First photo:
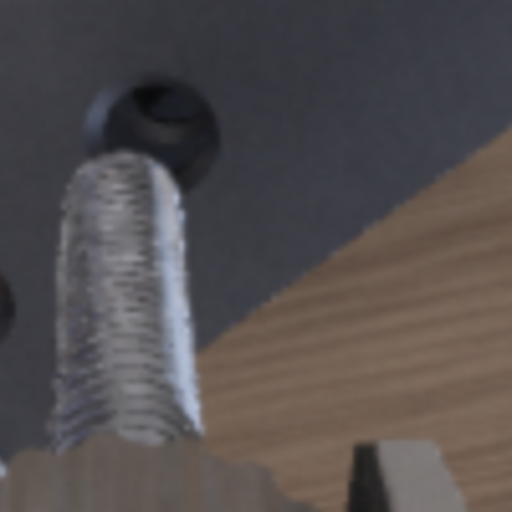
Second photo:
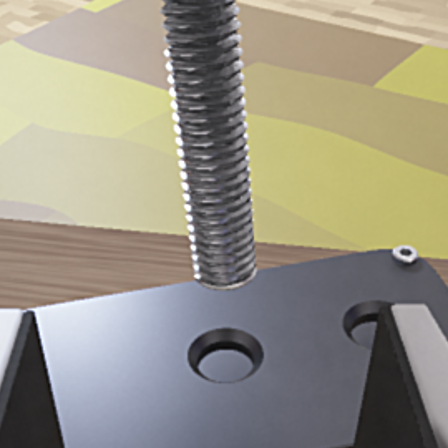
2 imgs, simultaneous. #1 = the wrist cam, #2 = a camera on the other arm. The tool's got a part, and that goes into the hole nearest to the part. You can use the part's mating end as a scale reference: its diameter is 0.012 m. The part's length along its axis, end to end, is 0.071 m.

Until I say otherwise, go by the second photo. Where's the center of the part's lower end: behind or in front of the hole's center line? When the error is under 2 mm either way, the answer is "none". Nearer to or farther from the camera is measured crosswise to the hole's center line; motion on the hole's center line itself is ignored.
none

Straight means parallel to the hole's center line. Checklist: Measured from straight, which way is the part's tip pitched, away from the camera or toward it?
The tip is pitched 8° toward the camera.

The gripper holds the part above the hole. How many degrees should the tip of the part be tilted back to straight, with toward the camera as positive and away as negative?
-8°

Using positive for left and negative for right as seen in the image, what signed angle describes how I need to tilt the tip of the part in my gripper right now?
3°

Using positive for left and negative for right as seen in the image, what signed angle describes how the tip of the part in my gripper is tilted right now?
-3°
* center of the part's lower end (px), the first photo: [121, 201]
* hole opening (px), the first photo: [151, 137]
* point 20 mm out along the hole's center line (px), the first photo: [132, 196]
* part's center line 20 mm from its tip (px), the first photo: [123, 300]
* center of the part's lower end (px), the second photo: [225, 274]
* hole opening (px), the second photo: [225, 354]
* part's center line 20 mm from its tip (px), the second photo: [215, 174]
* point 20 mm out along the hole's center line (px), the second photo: [223, 282]
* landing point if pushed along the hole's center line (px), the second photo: [228, 356]
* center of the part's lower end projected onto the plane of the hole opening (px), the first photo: [144, 134]
